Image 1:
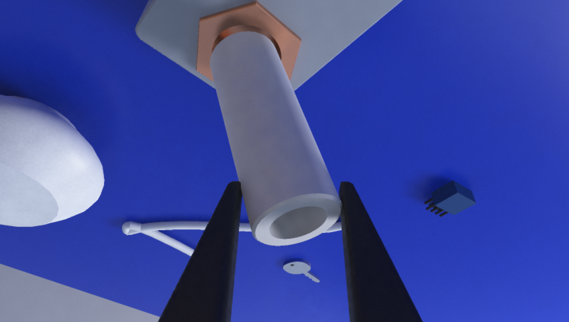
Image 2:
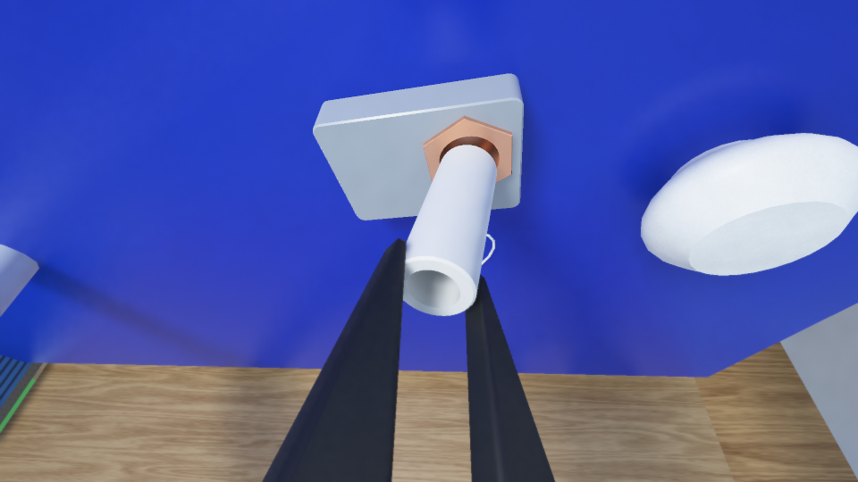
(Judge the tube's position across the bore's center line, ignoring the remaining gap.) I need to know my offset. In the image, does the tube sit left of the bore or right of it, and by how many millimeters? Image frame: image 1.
Left of it, 0.9 mm
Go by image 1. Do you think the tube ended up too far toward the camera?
Yes
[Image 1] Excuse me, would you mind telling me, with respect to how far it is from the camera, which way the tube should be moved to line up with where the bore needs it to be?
Farther from the camera
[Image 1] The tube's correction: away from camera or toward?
Away from the camera.
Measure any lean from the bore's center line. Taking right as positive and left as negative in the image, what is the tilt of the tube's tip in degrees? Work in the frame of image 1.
-17°
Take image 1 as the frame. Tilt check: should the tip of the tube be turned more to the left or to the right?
right
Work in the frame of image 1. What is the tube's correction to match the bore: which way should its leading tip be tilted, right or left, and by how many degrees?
Right, 17 degrees
